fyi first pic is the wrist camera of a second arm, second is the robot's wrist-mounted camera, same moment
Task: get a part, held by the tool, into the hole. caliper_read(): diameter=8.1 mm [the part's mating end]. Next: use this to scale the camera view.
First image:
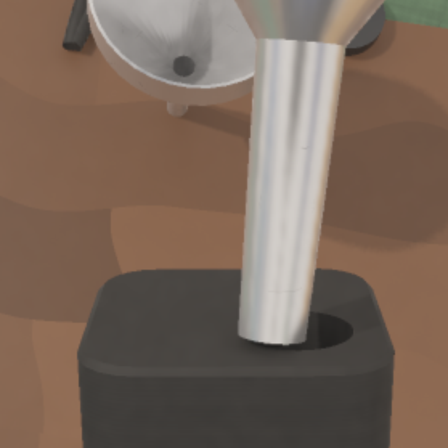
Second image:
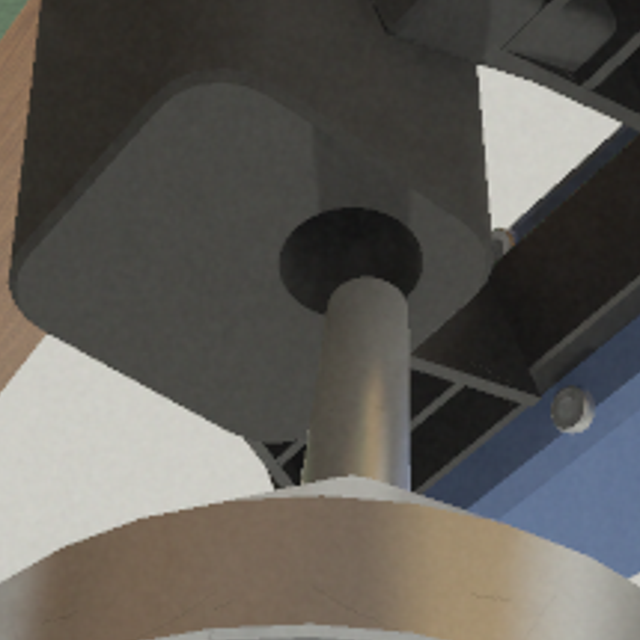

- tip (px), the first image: (271, 336)
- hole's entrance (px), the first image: (296, 329)
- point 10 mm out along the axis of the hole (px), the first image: (297, 231)
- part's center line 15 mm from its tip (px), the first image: (287, 178)
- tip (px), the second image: (367, 312)
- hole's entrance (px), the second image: (350, 264)
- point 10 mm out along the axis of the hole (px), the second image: (353, 353)
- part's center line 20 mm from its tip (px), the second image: (357, 462)
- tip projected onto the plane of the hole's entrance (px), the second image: (367, 306)
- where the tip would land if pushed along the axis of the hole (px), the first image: (271, 343)

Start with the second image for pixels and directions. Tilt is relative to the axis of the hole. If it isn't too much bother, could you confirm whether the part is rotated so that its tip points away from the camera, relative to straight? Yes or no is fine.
Yes

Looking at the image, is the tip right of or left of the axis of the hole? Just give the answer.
right

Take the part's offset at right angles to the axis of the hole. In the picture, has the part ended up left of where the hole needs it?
No

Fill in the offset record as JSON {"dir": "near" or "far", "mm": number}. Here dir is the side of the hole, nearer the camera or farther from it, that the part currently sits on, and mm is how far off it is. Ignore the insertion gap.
{"dir": "far", "mm": 4.4}

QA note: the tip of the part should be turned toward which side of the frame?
Left

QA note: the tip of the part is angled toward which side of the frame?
Right

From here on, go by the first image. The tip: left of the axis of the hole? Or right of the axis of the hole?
left
